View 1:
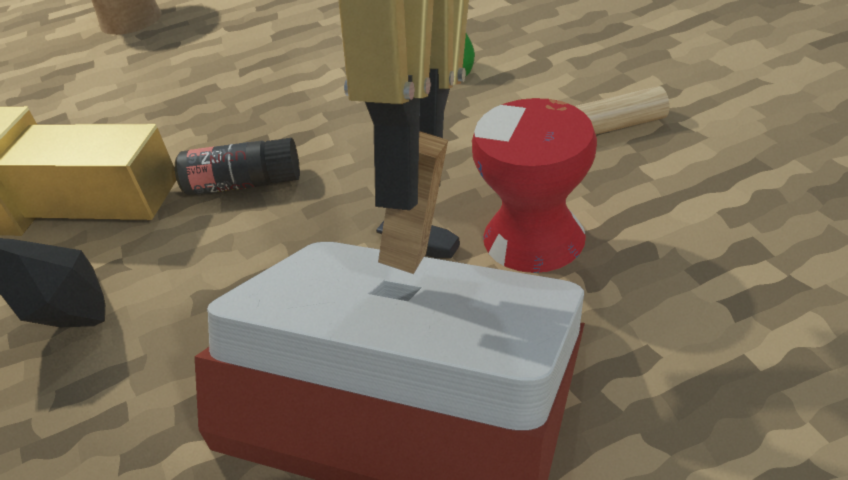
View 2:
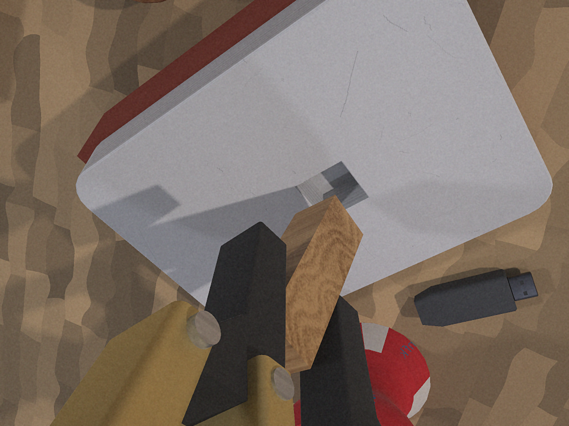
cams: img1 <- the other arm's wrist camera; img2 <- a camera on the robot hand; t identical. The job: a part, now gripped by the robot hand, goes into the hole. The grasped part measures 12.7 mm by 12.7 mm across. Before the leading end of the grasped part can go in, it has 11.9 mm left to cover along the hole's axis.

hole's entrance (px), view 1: (395, 290)
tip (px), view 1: (402, 258)
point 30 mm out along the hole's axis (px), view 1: (399, 205)
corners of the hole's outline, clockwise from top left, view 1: (368, 293), (384, 280), (422, 286), (407, 301)
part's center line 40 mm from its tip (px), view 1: (420, 154)
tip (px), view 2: (328, 223)
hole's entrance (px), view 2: (332, 192)
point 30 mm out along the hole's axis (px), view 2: (338, 271)
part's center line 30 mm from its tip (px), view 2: (289, 301)
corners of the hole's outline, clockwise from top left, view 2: (296, 186), (341, 161), (368, 197), (324, 220)
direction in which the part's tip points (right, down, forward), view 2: [0.34, -0.52, 0.79]
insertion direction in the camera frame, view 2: [0.03, -0.62, 0.78]
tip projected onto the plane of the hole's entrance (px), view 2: (327, 195)
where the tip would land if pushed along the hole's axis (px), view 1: (400, 291)
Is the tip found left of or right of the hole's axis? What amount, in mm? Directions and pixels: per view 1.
right, 1.7 mm
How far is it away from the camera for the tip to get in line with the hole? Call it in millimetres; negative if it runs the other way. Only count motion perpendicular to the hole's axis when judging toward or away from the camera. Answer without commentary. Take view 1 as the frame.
0.6
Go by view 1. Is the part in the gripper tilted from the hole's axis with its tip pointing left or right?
left
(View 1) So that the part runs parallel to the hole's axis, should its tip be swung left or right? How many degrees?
right, 5.9°
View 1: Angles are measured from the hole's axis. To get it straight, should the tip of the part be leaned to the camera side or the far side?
Lean it 17.9° to the camera side.
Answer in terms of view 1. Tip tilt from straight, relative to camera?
17.9° away from the camera.
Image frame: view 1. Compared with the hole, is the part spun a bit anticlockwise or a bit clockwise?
anticlockwise
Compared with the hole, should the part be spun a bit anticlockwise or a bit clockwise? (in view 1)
clockwise
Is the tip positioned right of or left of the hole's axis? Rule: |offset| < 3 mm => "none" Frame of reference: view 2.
none
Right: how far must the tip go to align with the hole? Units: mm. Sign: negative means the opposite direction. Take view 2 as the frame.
1.5
